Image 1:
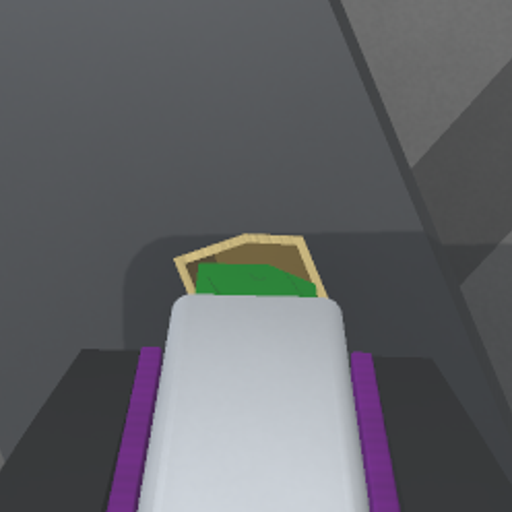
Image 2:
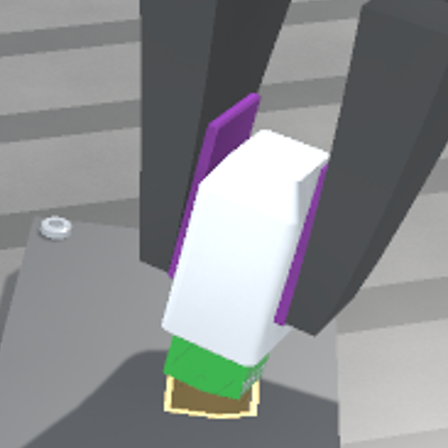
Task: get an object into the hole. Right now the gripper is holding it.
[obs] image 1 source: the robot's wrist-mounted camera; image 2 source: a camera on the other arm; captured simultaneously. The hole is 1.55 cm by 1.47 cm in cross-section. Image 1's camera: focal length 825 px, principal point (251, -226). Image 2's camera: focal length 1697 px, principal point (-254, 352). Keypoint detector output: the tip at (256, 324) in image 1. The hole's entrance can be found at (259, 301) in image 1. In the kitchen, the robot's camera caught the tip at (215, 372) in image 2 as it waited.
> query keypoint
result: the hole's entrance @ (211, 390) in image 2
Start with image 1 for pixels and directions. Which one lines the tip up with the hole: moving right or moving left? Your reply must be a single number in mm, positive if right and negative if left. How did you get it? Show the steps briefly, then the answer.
Tip at (256, 324), hole at (259, 301)
Gap along the axis ≈ 4.2 mm
Pushed straight in, it lands at (259, 301)
Its miss has a component of 0.0 px right
Scale that way ≈ 7.87 px/mm
Offset = 0.0 / 7.87 = 0.0 mm
=> 0.0
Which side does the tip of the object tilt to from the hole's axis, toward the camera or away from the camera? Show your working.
If it were straight, the object would be seen about 37° from end-on
It's seen about 34° from end-on
Its rear end leans 37 - 34 = 3° toward the camera, so its tip points away from the camera
=> away
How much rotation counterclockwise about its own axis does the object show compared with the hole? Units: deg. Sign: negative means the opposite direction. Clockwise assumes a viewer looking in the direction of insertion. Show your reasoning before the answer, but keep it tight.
Across its tip, its midline runs from (198, 323) to (315, 326)
Matched to the hole, that would run from (202, 346) to (310, 303)
So it's rolled about 23° clockwise
=> -23
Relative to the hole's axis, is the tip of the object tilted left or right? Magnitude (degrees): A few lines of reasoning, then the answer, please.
Tip at (256, 324)
20 mm back along its center line: (254, 461)
If it were straight, that would be at (236, 468)
The difference has a component of 17.1 px right
At about 10.22 px/mm, that's 17.1 / 10.22 = 1.7 mm
Its rear end leans asin(1.7 / 20) = 5° that way, so its tip points left
=> left, 5°
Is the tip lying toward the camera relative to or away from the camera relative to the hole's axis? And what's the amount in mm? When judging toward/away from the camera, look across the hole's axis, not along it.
0.0 mm
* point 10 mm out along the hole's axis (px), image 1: (251, 360)
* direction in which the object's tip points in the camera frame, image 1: [0.02, -0.01, 1.00]
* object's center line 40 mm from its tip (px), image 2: (270, 188)
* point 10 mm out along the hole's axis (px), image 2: (219, 346)
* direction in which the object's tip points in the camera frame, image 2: [-0.08, 0.82, 0.57]
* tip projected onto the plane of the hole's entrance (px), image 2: (211, 390)
